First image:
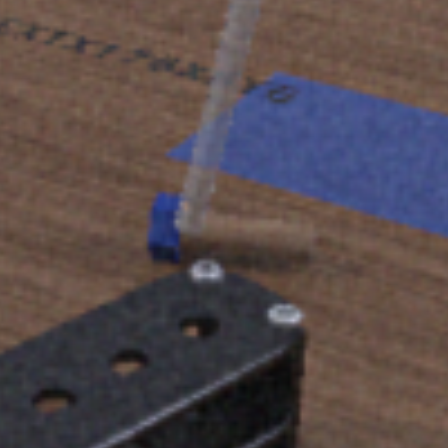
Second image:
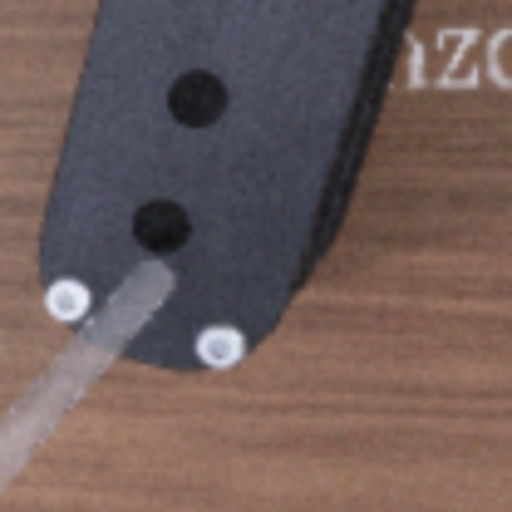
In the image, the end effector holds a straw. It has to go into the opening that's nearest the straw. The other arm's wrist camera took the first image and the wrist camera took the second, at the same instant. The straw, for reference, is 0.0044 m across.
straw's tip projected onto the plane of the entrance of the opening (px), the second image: (192, 236)
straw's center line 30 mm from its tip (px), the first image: (233, 52)

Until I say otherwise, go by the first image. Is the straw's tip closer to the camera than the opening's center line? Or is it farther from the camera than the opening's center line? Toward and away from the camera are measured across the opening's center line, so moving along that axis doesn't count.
farther

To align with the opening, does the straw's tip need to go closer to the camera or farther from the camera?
closer

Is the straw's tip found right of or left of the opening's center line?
left

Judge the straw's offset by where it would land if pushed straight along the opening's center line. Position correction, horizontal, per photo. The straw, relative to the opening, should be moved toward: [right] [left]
Right
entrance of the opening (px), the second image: (161, 226)
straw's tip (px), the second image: (154, 278)
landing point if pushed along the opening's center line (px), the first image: (185, 316)
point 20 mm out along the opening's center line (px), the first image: (204, 217)
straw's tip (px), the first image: (188, 228)

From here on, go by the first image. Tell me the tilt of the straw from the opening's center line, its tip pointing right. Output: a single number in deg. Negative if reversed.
-11

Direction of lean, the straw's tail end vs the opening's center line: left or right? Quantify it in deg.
right, 11 degrees
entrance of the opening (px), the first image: (200, 325)
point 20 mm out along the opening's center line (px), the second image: (113, 277)
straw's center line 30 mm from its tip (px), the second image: (38, 411)

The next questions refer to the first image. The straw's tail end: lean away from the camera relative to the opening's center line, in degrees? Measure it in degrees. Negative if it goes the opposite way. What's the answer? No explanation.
5

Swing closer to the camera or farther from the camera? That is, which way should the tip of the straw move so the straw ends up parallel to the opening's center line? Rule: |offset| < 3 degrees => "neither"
farther

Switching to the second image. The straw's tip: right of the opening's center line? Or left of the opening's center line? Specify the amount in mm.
right, 3.6 mm

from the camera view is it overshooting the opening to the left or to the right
to the right

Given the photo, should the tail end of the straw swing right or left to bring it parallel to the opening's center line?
right
